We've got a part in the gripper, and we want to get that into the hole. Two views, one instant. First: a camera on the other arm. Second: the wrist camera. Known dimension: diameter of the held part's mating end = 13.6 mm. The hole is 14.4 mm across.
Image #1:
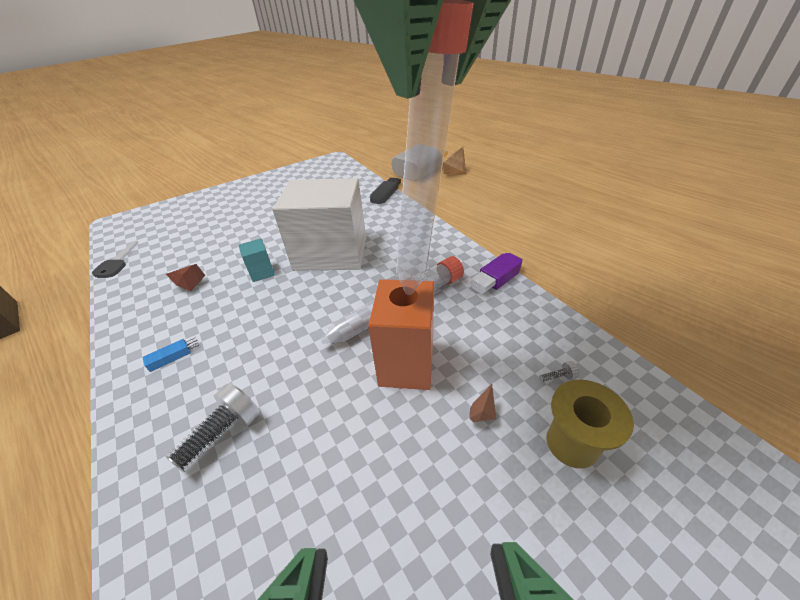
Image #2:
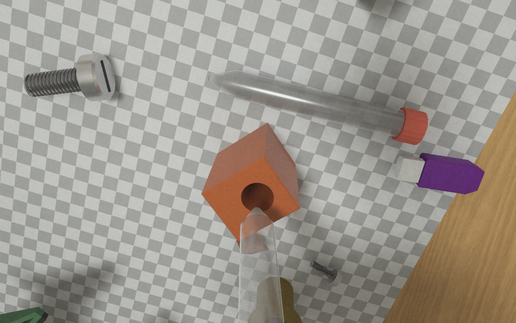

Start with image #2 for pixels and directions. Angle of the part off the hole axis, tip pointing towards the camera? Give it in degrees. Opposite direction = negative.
5
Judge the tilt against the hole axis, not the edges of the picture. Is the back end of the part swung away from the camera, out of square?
Yes
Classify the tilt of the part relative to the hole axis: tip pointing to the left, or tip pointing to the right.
left
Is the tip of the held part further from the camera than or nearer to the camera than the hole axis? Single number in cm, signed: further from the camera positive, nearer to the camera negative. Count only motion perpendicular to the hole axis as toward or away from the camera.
0.37
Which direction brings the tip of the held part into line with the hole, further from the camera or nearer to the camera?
nearer
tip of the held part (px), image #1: [408, 292]
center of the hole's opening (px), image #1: [403, 296]
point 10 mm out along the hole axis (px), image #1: [402, 280]
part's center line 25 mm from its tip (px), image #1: [413, 249]
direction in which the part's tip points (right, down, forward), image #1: [-0.07, 0.72, 0.69]
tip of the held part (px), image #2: [256, 210]
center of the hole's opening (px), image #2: [257, 197]
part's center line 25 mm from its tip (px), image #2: [258, 249]
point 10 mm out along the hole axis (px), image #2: [256, 209]
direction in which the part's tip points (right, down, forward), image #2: [-0.02, -0.45, 0.89]
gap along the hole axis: 0.46 cm
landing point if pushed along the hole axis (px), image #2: [257, 205]
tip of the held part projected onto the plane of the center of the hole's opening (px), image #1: [409, 299]
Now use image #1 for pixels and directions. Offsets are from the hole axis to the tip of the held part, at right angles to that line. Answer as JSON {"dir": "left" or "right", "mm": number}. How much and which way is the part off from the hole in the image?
{"dir": "right", "mm": 2.7}
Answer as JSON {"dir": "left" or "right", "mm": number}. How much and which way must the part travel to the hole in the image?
{"dir": "left", "mm": 2.7}
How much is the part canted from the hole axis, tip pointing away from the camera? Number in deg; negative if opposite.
0
